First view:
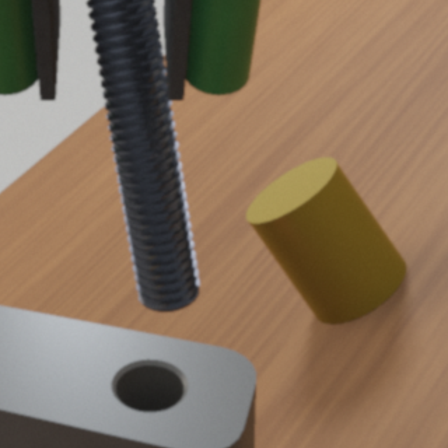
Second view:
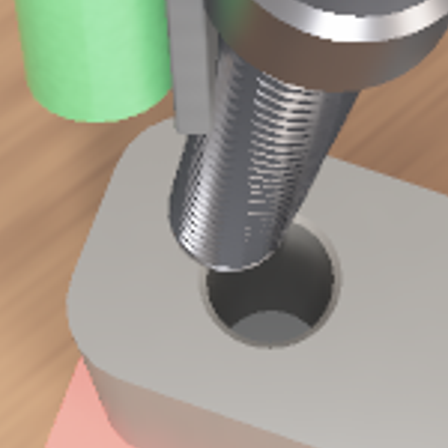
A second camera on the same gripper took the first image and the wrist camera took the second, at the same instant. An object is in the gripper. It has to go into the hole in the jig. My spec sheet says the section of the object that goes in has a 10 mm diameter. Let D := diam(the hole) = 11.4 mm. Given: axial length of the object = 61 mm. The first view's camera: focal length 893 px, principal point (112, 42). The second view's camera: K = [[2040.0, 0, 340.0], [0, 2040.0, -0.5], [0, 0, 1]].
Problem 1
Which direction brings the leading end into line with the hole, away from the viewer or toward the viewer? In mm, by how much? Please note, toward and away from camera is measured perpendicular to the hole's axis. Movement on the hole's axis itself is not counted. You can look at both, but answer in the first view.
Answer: 0.5 mm away

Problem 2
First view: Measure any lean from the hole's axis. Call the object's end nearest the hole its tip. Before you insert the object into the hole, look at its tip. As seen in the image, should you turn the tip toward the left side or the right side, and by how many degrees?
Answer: The left side, 8 degrees

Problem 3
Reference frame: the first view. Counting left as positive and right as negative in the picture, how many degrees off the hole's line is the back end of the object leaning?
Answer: 8°
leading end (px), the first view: (169, 294)
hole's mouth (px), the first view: (149, 384)
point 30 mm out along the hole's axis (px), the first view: (146, 224)
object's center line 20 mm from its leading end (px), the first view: (150, 182)
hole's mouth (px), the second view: (270, 277)
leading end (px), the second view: (227, 214)
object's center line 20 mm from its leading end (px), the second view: (258, 137)
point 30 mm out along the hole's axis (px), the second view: (269, 178)
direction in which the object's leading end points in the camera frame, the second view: [-0.16, 0.37, 0.91]
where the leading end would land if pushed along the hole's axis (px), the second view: (232, 270)
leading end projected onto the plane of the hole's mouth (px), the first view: (170, 387)

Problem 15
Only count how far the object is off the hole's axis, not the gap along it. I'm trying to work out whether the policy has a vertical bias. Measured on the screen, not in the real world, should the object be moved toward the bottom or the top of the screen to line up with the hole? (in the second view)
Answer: Bottom
